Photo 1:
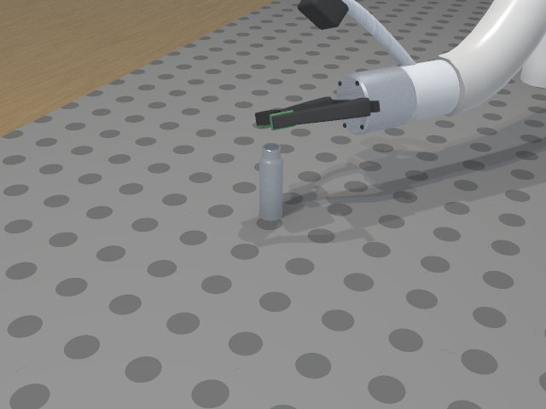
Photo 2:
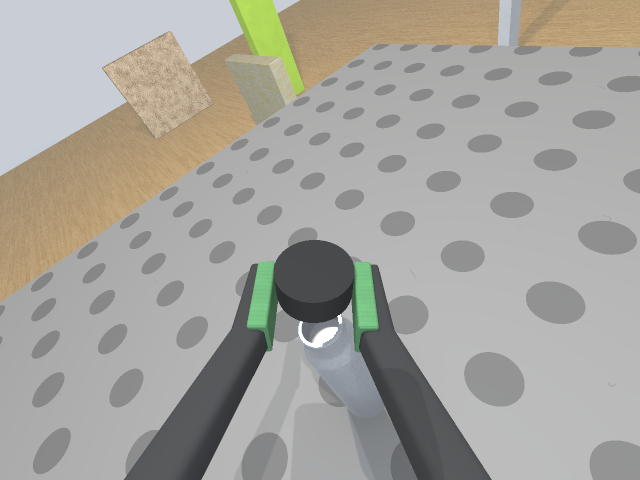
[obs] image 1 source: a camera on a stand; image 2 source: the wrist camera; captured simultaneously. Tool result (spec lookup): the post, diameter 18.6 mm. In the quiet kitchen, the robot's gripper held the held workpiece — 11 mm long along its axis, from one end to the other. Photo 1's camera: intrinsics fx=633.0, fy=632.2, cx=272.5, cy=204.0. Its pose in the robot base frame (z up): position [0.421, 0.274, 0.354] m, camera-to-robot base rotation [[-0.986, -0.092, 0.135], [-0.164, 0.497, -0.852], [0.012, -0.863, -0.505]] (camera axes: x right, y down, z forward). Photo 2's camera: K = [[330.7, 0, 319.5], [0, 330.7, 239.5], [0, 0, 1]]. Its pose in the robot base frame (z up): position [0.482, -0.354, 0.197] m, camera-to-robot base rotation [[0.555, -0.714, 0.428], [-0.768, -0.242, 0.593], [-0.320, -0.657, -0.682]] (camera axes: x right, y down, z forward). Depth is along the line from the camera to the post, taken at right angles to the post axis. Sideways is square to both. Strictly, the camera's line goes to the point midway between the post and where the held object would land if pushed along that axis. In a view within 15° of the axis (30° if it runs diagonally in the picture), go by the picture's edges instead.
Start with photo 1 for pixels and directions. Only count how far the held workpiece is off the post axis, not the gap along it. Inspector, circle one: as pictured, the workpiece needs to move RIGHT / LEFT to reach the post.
Right
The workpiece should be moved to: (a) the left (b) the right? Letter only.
b
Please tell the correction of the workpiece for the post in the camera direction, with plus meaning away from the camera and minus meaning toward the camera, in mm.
-5 mm
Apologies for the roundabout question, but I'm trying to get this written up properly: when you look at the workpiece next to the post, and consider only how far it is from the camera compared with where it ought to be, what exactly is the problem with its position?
It's too far from the camera
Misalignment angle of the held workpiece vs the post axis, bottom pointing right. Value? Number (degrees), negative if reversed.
9
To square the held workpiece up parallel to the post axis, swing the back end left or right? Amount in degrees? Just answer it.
9 degrees right
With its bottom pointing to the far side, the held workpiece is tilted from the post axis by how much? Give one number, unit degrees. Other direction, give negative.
-16
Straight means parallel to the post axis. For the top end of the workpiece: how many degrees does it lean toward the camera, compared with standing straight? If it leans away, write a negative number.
-16°
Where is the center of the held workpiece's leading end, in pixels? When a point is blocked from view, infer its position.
[269, 123]
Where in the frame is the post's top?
[271, 146]
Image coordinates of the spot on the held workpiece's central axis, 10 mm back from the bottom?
[267, 112]
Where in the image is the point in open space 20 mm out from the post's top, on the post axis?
[271, 128]
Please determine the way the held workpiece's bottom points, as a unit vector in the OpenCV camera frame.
[0.14, 0.96, 0.24]
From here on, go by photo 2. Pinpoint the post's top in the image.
[319, 325]
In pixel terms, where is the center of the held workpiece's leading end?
[314, 290]
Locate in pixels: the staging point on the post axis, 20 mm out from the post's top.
[301, 297]
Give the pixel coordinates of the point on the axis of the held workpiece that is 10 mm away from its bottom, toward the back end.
[314, 271]
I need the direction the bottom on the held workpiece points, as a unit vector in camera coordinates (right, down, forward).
[0.00, 0.70, 0.71]
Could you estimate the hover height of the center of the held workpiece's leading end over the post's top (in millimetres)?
23
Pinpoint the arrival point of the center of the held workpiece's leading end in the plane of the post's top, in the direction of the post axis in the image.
[334, 323]
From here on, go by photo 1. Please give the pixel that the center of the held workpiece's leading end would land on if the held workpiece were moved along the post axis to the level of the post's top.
[269, 144]
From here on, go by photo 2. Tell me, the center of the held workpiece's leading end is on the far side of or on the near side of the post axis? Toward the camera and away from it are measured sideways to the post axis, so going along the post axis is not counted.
near side
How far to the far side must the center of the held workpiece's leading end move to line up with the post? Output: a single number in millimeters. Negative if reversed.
3
